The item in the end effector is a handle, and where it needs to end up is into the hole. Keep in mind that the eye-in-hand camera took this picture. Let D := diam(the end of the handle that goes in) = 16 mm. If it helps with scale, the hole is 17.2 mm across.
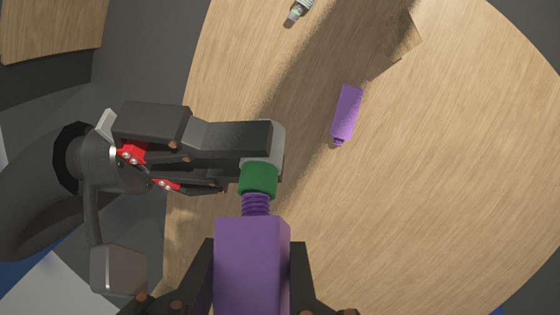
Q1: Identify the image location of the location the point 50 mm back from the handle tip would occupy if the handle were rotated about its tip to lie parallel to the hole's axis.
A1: [242, 289]
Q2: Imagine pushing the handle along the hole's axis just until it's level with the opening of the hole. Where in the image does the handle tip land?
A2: [256, 195]
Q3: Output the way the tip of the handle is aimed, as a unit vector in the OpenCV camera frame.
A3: [-0.01, -0.89, 0.45]
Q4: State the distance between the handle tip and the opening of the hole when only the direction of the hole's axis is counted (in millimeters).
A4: 1.0 mm
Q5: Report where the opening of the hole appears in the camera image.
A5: [256, 195]
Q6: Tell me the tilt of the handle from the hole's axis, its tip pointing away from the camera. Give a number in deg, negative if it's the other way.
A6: -1.8
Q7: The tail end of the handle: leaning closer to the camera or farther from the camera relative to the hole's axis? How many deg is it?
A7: Farther, 1.8 deg
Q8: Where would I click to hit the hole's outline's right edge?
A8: [271, 197]
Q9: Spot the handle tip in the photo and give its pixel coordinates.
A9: [255, 196]
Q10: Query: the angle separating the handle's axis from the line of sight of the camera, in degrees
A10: 72.3 deg
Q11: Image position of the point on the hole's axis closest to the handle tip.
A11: [255, 196]
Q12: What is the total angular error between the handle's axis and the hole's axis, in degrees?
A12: 6.8 deg
